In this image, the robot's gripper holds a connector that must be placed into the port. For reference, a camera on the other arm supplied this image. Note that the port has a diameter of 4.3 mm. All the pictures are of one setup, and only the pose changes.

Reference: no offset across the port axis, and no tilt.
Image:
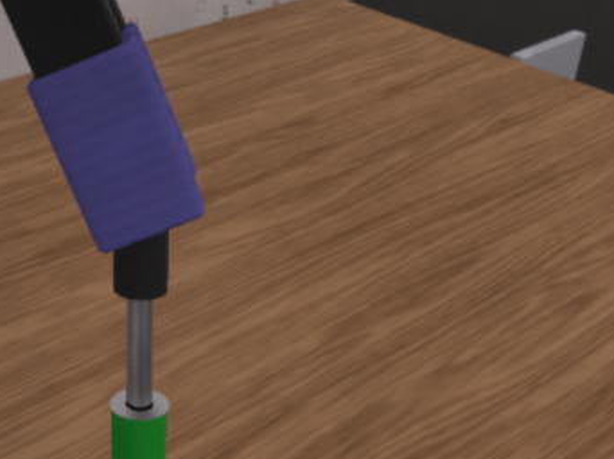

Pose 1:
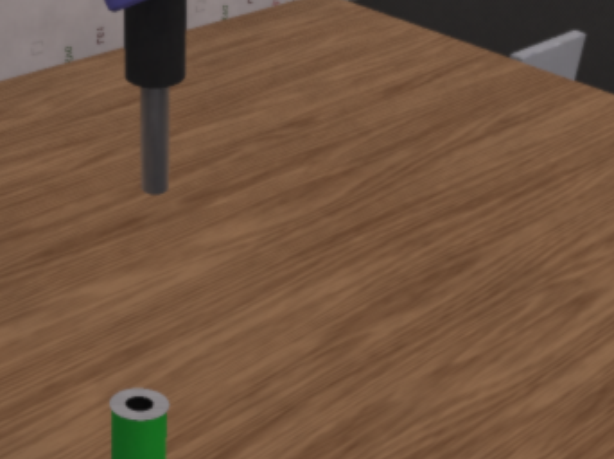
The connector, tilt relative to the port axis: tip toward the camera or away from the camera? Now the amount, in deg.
away, 16 deg

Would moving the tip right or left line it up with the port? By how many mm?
left, 1.9 mm

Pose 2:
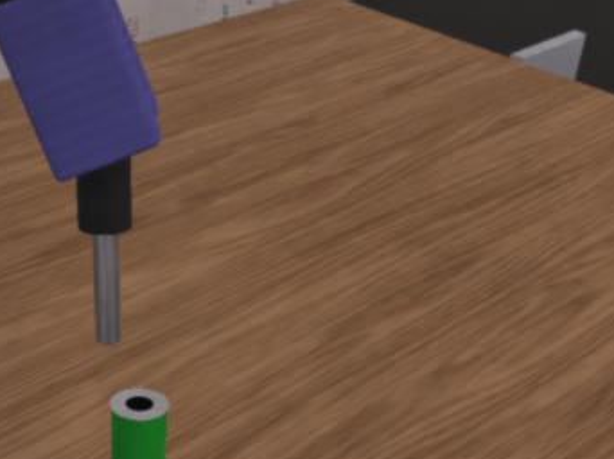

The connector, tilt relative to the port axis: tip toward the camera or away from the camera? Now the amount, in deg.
toward, 1 deg

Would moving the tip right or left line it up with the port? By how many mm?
right, 4.6 mm

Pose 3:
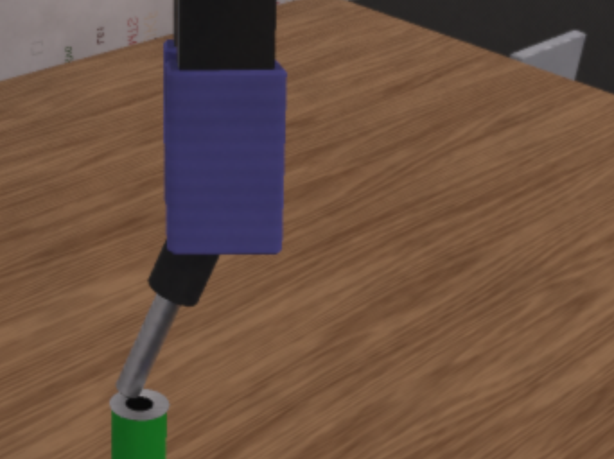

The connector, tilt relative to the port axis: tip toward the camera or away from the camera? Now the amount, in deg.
away, 2 deg

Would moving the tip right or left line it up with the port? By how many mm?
right, 2.0 mm

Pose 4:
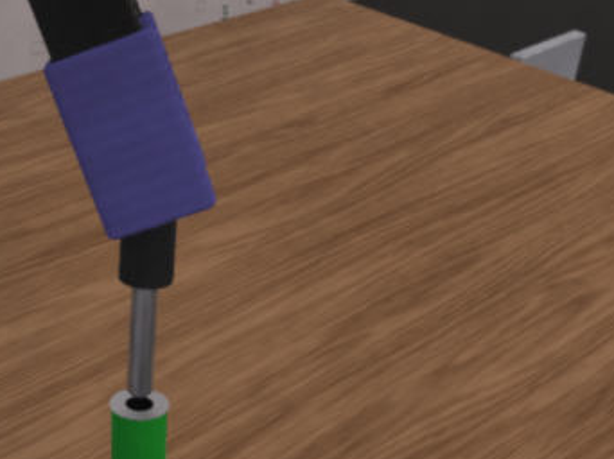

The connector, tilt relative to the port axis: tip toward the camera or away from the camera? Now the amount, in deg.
0 deg

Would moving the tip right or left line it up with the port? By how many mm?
0.0 mm

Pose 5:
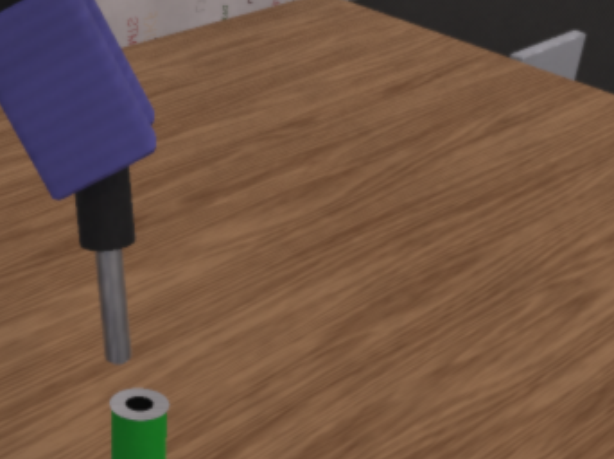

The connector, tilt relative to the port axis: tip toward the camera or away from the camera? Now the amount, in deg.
toward, 1 deg

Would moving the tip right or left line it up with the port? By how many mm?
right, 3.1 mm

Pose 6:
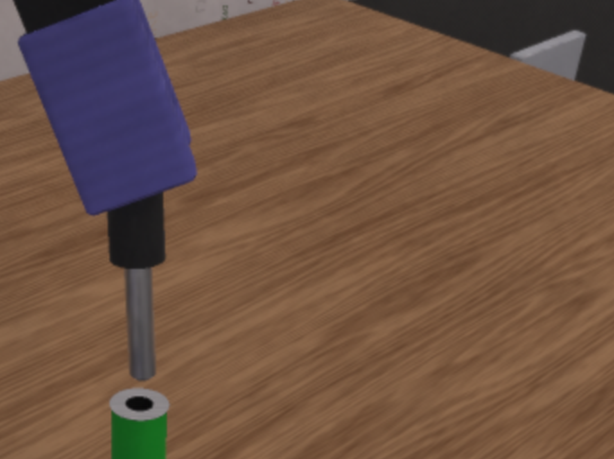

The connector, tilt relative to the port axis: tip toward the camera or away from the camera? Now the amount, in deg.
0 deg

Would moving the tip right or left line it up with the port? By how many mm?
left, 0.5 mm

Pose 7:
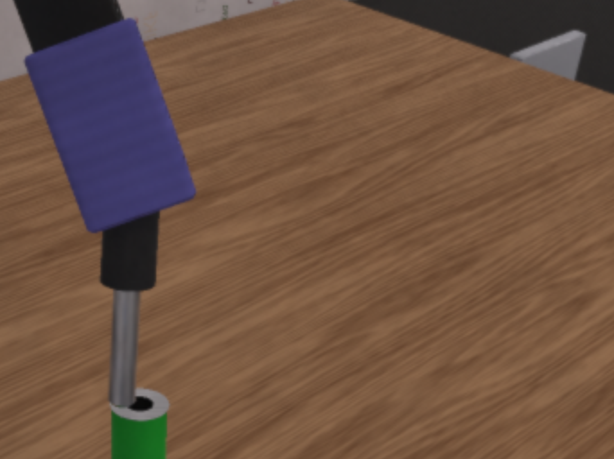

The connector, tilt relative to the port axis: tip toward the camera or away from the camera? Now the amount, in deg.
toward, 5 deg

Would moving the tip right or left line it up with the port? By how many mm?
right, 2.6 mm
